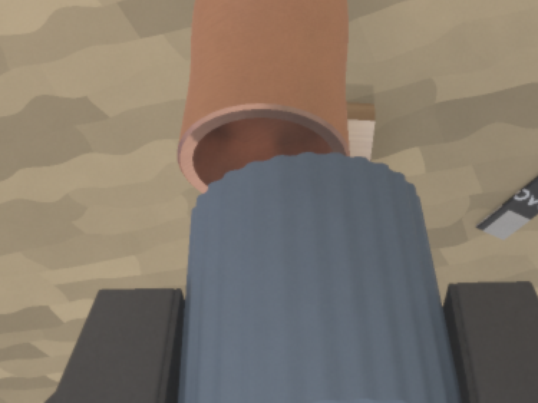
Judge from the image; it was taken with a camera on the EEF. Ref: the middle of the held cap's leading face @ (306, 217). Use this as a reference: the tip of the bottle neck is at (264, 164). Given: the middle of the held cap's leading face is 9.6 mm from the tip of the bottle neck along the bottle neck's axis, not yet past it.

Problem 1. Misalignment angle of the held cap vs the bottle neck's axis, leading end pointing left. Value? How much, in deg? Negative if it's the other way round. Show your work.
Leading end at (306, 217)
20 mm back along its center line: (316, 367)
If it were straight, that would be at (308, 363)
The difference has a component of 9.2 px right
At about 8.3 px/mm, that's 9.2 / 8.3 = 1.1 mm
Its rear end leans asin(1.1 / 20) = 3° that way, so its leading end points left
Answer: 3
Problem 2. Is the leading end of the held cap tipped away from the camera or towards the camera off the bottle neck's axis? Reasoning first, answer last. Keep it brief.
Leading end at (306, 217)
20 mm back along its center line: (316, 367)
If it were straight, that would be at (308, 363)
The difference has a component of 3.9 px away from the camera
At about 3.28 px/mm, that's 3.9 / 3.28 = 1.2 mm
Its rear end leans asin(1.2 / 20) = 3° that way, so its leading end points towards the camera
Answer: Towards
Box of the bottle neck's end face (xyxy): [180, 109, 346, 210]
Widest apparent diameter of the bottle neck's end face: 167 px
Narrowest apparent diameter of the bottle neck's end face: 101 px
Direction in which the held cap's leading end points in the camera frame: [-0.07, -0.72, 0.69]
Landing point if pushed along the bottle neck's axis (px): (306, 162)
